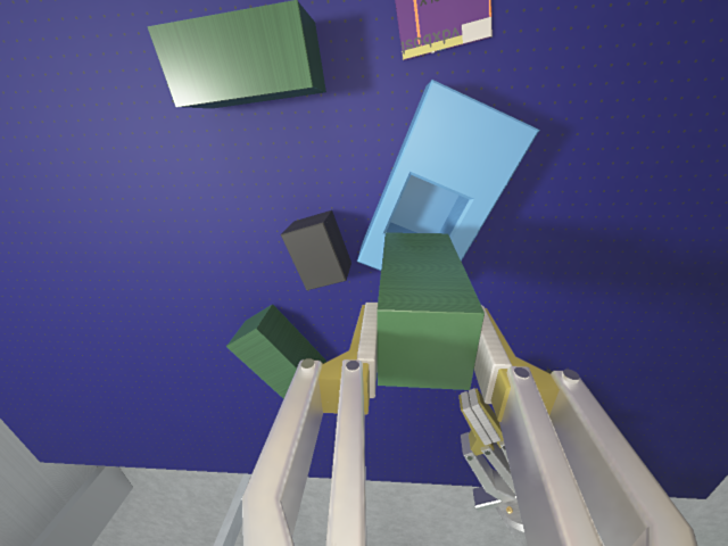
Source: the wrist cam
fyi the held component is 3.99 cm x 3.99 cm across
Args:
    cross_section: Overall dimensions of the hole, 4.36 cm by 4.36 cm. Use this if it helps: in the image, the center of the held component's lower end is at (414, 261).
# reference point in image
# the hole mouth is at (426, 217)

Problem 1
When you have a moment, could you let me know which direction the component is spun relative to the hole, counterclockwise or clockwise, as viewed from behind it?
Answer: Counterclockwise
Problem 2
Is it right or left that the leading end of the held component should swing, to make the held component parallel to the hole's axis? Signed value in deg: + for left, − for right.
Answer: 0
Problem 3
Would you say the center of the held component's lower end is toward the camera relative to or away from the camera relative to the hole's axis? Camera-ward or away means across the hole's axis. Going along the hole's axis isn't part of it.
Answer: Away
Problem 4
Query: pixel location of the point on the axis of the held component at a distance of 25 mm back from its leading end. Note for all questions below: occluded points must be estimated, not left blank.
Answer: (417, 278)
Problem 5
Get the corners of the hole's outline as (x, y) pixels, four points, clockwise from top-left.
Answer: (411, 175), (470, 200), (440, 254), (386, 233)
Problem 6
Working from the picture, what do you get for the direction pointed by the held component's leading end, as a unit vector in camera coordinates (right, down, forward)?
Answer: [0.07, -0.45, 0.89]
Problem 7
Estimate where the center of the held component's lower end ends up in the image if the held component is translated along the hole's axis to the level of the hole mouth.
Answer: (412, 247)
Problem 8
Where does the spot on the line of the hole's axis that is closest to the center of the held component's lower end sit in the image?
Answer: (430, 228)
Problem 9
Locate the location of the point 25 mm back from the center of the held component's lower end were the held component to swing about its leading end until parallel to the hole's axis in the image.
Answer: (417, 279)
